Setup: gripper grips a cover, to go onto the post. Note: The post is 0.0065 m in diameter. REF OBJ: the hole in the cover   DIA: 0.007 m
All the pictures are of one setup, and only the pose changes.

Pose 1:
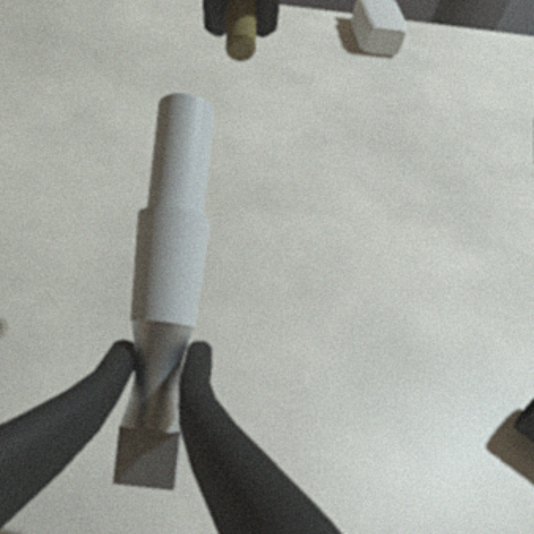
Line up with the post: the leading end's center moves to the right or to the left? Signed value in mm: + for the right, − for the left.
+11
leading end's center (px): (186, 107)
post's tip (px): (240, 51)
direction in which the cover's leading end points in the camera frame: [0.11, -0.99, 0.03]

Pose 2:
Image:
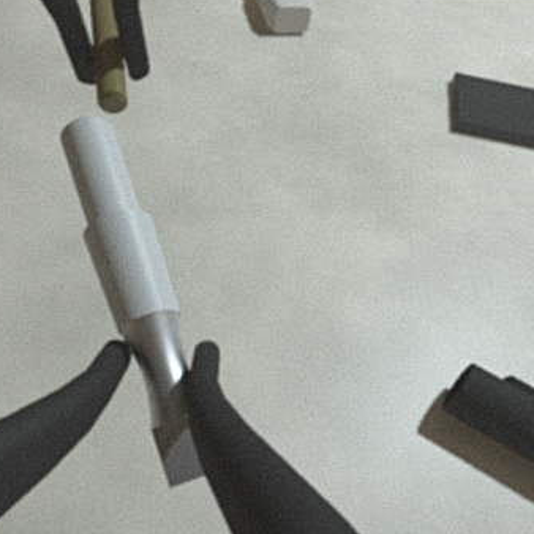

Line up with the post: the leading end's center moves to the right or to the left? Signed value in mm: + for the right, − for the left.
+6

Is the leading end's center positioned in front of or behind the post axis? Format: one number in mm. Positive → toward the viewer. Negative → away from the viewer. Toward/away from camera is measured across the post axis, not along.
-3
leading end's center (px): (86, 133)
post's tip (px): (112, 105)
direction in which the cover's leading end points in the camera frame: [-0.33, -0.93, 0.15]

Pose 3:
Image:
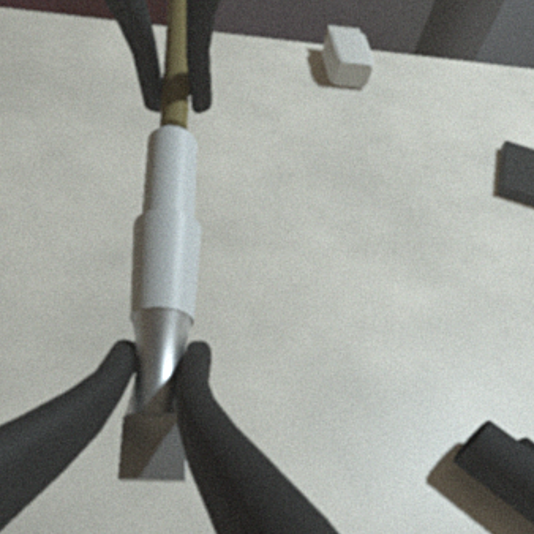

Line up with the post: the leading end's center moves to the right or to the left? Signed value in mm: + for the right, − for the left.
0

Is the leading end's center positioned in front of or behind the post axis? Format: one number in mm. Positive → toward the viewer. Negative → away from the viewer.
0
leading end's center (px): (172, 143)
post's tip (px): (173, 133)
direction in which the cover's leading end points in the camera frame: [0.01, -0.95, 0.31]

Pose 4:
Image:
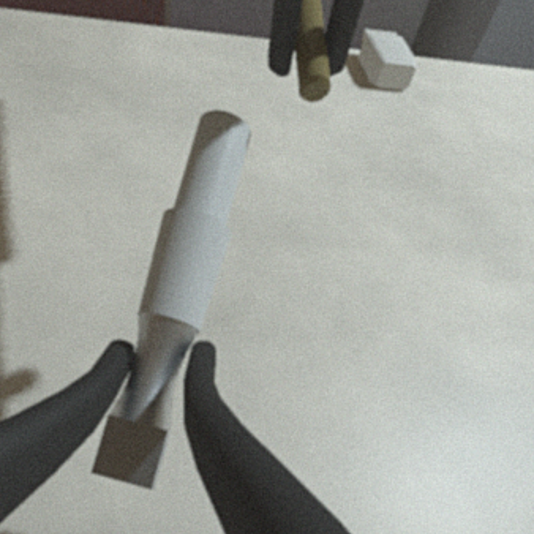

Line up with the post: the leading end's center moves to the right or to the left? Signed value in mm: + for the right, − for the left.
+19

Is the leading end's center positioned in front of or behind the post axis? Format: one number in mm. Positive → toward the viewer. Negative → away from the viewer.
-4
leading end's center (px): (225, 127)
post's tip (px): (315, 92)
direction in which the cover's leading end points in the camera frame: [0.26, -0.96, 0.14]

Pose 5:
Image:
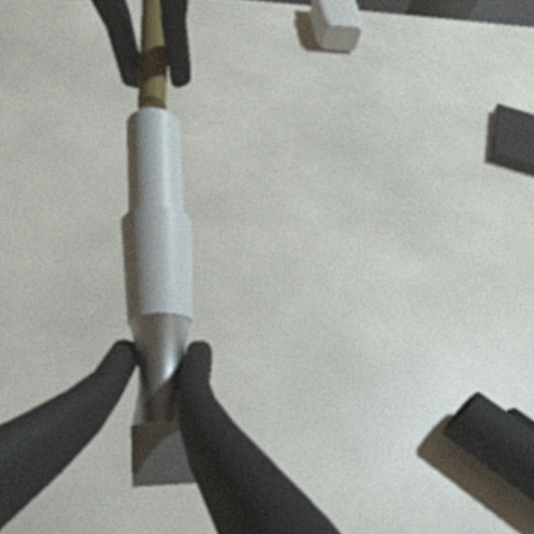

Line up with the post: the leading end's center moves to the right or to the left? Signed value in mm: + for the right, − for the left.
0

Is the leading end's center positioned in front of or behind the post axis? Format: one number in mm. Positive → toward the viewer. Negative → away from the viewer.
+4
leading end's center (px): (153, 124)
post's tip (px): (151, 110)
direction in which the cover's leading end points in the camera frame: [-0.06, -0.98, 0.17]

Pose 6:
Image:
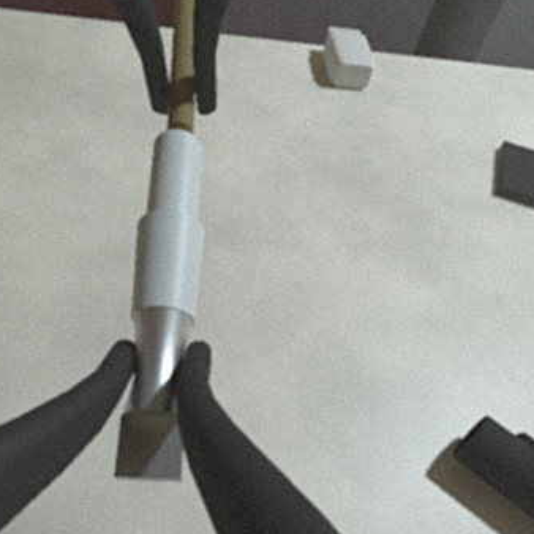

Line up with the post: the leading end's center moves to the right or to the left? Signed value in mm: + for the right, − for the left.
0

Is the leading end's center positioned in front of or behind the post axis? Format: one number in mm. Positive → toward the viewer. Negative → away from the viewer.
+2
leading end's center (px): (178, 147)
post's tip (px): (179, 134)
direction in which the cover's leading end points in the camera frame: [0.04, -0.94, 0.34]

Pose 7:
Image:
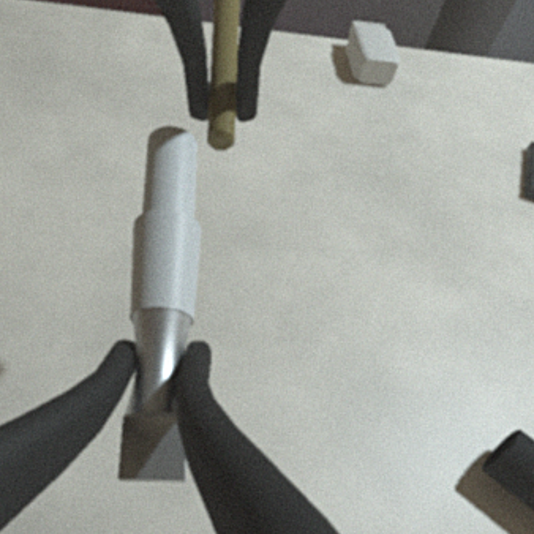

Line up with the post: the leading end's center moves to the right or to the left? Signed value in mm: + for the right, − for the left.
+11
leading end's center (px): (172, 143)
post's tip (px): (220, 143)
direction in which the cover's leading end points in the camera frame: [0.01, -0.95, 0.31]

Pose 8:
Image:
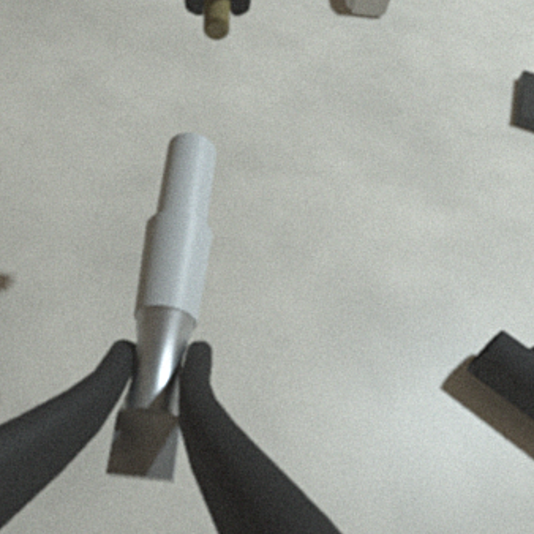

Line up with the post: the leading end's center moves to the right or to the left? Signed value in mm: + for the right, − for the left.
+5

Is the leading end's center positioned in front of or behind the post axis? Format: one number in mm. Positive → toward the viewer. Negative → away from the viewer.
-4
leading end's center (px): (192, 150)
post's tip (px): (216, 32)
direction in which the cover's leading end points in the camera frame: [0.10, -0.93, 0.35]
